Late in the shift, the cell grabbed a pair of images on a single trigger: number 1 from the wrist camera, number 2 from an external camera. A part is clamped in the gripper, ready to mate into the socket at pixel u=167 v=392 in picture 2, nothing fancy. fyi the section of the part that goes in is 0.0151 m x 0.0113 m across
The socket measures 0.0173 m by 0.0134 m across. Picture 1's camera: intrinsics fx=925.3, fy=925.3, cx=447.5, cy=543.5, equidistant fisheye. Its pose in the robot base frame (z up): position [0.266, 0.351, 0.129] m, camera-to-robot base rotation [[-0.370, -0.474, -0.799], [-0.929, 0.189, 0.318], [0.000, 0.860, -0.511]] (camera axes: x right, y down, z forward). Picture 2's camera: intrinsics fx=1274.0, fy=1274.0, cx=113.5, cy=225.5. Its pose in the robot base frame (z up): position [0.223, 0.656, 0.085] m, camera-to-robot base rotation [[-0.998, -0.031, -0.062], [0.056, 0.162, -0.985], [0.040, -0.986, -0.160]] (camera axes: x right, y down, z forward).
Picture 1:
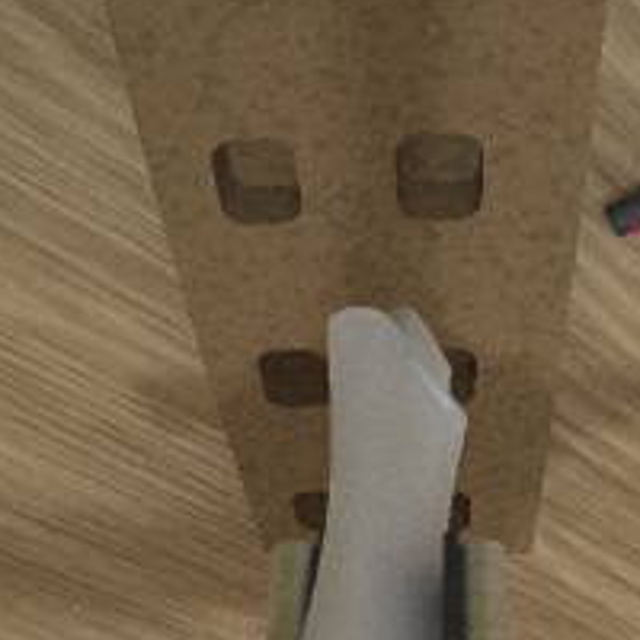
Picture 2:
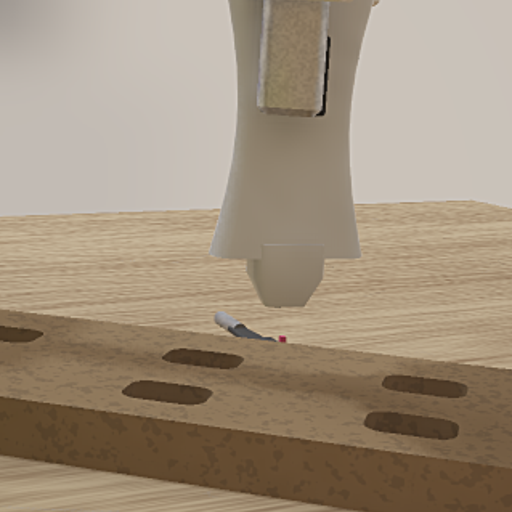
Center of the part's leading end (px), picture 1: (404, 327)
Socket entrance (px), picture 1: (257, 183)
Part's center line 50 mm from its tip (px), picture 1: (384, 614)
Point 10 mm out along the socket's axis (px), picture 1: (247, 223)
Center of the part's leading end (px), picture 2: (282, 303)
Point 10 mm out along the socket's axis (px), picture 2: (169, 343)
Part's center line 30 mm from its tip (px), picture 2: (290, 162)
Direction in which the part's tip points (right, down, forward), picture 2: [-0.03, 0.98, 0.18]
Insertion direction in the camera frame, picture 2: [-0.04, 0.99, 0.16]
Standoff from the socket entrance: 15 mm
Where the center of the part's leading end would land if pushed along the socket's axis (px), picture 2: (278, 374)
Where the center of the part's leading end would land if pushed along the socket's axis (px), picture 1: (407, 262)
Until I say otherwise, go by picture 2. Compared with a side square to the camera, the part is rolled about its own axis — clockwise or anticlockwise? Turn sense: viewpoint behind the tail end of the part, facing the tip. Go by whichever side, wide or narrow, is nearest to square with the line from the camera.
Anticlockwise
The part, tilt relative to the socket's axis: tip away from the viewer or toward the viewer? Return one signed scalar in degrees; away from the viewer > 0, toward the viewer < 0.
1.4
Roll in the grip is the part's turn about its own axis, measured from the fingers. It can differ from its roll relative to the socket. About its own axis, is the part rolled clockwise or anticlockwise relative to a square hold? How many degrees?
Anticlockwise, 26.8 deg
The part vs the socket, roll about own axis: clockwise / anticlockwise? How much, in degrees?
Anticlockwise, 26.8 deg
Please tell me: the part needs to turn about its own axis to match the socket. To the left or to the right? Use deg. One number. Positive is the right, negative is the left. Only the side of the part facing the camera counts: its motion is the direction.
-26.8
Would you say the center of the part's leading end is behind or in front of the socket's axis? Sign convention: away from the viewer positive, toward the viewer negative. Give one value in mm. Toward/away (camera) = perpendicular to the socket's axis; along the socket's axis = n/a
19
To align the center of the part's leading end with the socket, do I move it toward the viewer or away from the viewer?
Toward
